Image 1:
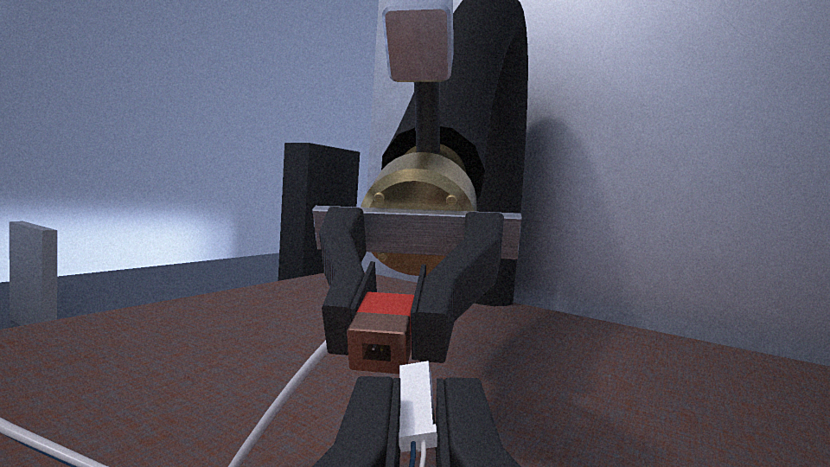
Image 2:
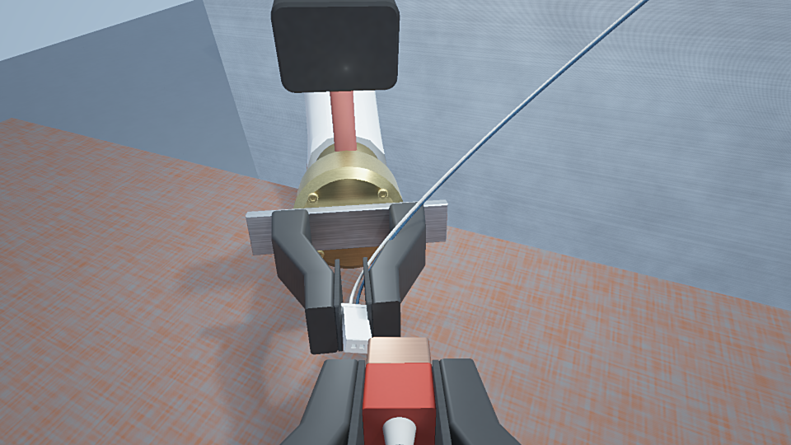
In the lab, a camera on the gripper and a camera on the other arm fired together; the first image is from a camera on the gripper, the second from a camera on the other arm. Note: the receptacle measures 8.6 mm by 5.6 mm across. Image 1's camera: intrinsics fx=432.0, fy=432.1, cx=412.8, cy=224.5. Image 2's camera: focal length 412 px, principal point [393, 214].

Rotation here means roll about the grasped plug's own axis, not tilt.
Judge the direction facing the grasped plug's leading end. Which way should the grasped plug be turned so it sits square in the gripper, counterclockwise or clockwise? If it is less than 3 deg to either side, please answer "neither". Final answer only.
Counterclockwise
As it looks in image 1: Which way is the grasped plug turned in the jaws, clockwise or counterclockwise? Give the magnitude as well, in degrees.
11.2 deg counterclockwise
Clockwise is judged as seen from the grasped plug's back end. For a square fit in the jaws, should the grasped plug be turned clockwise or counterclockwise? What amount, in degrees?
11.2 deg clockwise
